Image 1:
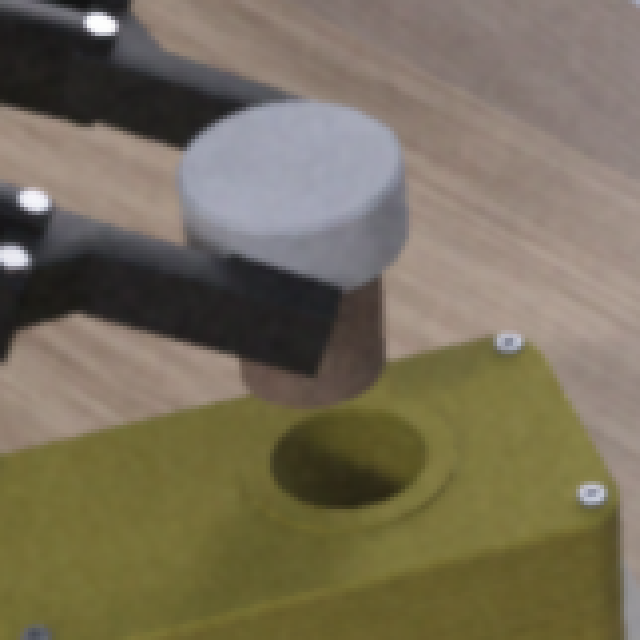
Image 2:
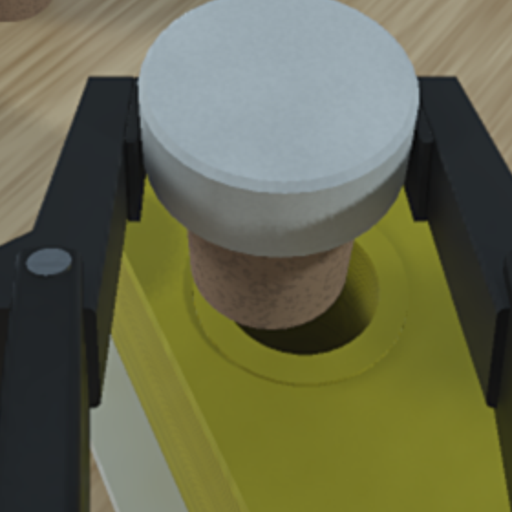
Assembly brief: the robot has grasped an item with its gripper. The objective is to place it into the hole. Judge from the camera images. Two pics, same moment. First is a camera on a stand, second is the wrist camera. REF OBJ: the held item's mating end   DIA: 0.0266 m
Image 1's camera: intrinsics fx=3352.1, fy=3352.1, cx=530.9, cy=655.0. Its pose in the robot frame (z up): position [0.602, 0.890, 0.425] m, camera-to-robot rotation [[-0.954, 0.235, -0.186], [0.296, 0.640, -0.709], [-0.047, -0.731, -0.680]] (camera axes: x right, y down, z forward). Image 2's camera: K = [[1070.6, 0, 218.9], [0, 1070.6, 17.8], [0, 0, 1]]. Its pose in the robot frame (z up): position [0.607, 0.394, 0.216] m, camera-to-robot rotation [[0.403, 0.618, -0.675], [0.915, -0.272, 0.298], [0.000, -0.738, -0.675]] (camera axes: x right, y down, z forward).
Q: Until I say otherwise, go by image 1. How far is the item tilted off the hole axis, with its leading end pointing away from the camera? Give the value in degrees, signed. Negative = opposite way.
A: 0
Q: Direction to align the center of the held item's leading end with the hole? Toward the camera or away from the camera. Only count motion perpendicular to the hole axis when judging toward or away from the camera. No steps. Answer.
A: Toward
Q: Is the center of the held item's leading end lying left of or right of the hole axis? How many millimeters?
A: Left, 4.3 mm
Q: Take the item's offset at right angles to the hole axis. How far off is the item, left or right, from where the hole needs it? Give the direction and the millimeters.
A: 4.3 mm left
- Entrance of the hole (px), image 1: (348, 457)
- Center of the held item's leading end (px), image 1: (312, 363)
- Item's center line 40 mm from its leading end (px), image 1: (290, 168)
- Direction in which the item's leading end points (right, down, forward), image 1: [0.05, 0.73, 0.68]
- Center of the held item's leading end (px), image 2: (268, 259)
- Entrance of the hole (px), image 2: (300, 283)
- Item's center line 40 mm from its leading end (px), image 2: (278, 83)
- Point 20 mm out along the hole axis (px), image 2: (306, 212)
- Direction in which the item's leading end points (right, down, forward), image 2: [0.00, 0.74, 0.67]
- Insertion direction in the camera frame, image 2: [0.00, 0.74, 0.67]
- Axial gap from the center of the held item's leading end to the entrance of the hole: 15.5 mm
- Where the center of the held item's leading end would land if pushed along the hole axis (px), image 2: (265, 313)
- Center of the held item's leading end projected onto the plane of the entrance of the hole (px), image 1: (321, 433)
